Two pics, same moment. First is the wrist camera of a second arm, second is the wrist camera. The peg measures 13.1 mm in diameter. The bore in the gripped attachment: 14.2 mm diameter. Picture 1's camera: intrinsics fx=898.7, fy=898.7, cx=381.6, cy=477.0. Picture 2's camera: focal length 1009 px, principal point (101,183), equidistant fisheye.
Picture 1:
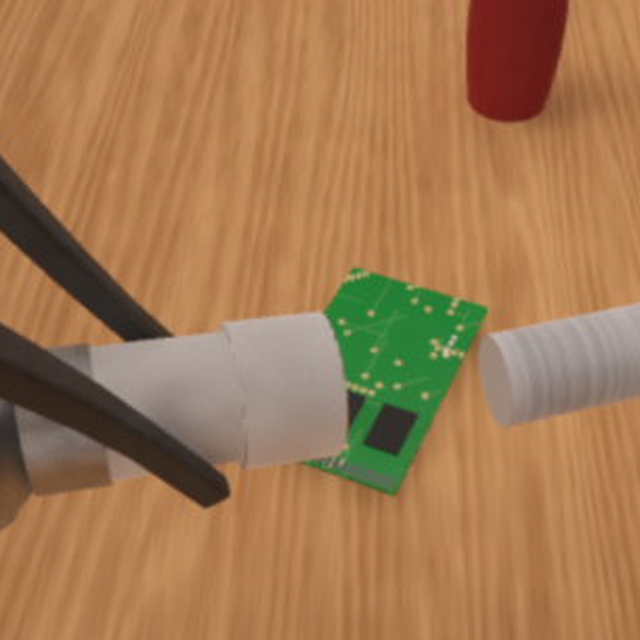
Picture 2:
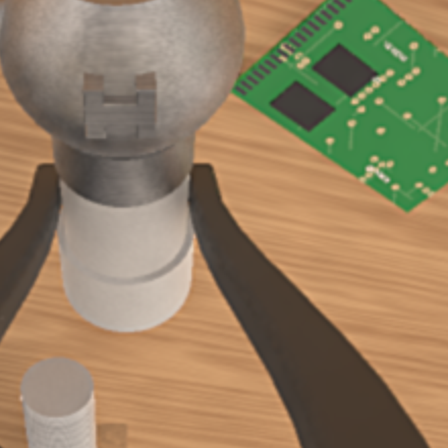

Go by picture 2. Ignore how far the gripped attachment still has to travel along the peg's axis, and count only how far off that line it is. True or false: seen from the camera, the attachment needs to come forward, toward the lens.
True
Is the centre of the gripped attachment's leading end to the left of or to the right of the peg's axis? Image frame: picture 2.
right
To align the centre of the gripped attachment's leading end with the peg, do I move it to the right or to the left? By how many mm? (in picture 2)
left, 12.9 mm
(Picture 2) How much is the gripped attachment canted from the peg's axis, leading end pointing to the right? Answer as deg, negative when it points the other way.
1
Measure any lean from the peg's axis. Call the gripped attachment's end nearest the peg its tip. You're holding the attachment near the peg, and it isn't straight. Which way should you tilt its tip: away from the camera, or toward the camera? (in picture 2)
toward
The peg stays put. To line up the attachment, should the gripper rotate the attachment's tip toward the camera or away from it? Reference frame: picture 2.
Rotate the tip 7° toward the camera.
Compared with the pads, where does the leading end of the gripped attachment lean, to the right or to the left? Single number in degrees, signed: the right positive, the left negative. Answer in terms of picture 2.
1
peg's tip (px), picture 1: (495,381)
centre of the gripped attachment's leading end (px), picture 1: (328,384)
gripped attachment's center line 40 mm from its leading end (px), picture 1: (48,421)
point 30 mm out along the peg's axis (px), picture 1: (282,428)
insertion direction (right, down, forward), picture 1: [0.96, -0.22, 0.16]
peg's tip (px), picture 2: (57,386)
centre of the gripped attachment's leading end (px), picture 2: (127,277)
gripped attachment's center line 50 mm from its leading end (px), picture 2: (121,66)
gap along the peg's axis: 21.1 mm
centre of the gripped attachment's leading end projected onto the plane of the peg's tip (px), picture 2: (126,351)
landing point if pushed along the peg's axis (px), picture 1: (461,356)
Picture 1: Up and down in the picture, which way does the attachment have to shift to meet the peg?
Down
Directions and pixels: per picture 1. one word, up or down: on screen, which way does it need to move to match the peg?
down
